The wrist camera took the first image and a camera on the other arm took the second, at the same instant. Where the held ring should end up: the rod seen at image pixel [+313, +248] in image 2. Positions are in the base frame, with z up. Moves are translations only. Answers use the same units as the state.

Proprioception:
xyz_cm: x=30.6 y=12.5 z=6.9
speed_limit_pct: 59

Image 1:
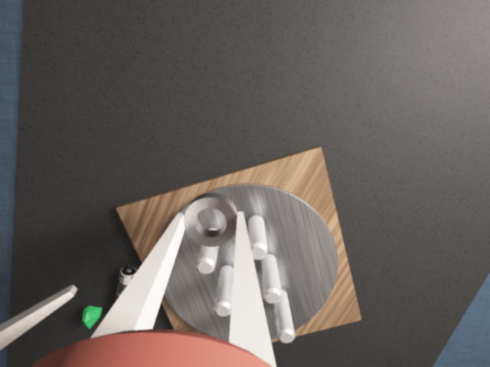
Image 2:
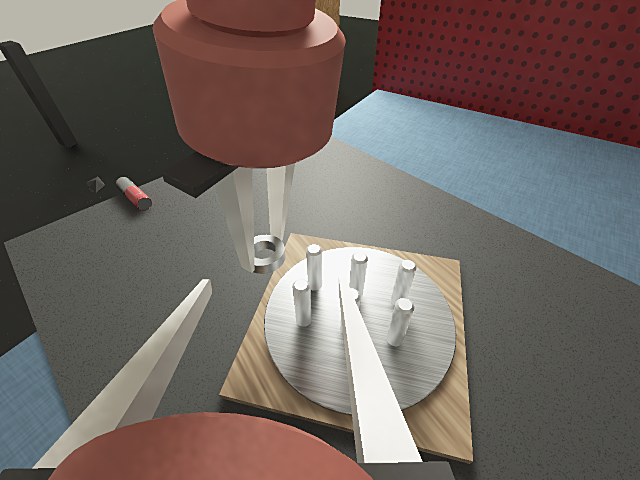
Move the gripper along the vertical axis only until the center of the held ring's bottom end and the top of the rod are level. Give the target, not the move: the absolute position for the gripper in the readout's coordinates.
x=30.6 y=12.5 z=6.8
